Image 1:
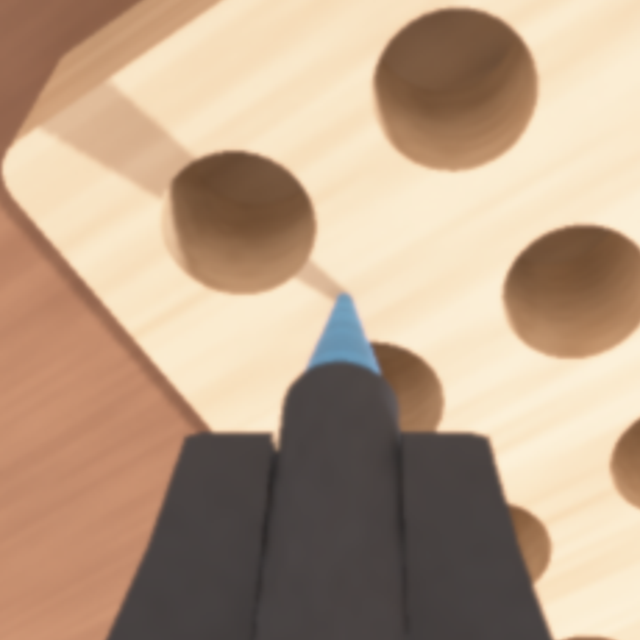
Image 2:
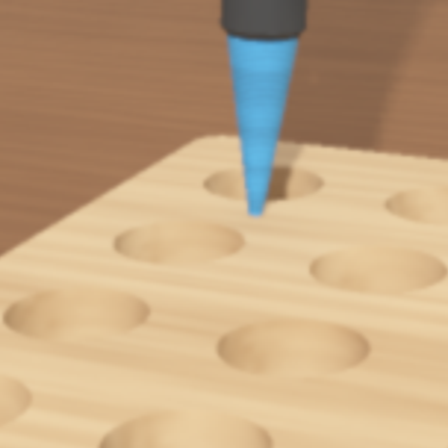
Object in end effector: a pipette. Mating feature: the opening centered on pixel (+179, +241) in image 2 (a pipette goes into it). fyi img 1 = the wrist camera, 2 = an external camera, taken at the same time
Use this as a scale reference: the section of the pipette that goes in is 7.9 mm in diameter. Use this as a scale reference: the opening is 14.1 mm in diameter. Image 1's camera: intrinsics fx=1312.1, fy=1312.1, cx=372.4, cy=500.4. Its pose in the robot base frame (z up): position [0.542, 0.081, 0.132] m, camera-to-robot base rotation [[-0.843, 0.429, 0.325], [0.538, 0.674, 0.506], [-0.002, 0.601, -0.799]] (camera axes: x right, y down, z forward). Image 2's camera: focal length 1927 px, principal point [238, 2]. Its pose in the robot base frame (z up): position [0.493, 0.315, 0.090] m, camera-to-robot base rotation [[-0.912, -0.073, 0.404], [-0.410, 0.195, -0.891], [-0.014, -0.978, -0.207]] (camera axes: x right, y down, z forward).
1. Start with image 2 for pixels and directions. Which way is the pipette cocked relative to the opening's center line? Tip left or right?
Left
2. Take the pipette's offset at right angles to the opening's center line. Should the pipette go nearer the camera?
Yes
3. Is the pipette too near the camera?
No
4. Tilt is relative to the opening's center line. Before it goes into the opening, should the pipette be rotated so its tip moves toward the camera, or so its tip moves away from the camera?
It should be rotated so its tip moves away from the camera.
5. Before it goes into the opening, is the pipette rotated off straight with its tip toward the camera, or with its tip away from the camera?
It's rotated with its tip toward the camera.
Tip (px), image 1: [344, 300]
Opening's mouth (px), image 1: [373, 403]
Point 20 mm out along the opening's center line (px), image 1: [372, 529]
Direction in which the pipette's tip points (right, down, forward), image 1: [0.00, -0.55, 0.83]
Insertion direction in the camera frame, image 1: [0.00, -0.60, 0.80]
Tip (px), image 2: [255, 213]
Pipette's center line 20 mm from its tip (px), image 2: [262, 36]
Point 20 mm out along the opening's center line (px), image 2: [175, 58]
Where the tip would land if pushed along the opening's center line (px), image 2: [255, 215]
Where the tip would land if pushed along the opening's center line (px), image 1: [345, 299]
